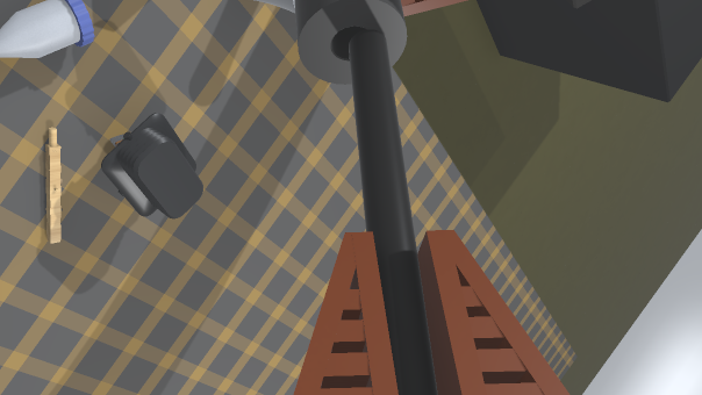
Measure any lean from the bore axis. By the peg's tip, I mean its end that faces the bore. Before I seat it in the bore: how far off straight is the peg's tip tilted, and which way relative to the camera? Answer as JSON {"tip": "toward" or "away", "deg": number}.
{"tip": "away", "deg": 1.5}

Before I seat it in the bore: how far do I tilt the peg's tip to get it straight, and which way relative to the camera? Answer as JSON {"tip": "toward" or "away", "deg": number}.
{"tip": "toward", "deg": 1.5}

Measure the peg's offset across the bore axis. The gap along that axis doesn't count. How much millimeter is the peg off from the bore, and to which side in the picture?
3 mm to the right

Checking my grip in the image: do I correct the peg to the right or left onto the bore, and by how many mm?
Left, 3 mm
